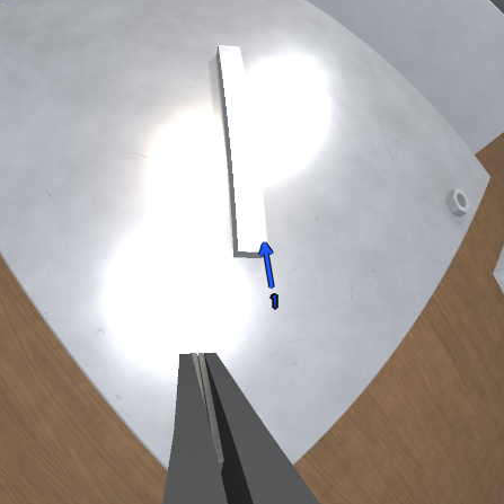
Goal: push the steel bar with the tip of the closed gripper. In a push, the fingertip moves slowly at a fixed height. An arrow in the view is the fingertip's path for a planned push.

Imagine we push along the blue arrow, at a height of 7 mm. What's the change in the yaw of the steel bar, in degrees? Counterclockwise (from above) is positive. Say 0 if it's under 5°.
0
